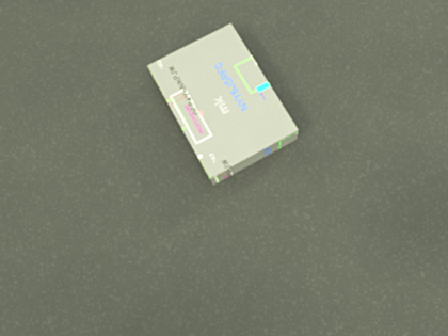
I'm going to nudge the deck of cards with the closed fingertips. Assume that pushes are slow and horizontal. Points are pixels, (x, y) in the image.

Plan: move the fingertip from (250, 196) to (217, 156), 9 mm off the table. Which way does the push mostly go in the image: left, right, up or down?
up

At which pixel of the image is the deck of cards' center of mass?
(222, 102)

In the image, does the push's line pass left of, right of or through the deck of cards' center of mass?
Left of it

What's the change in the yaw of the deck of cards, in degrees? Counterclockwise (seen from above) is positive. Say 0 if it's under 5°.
-12
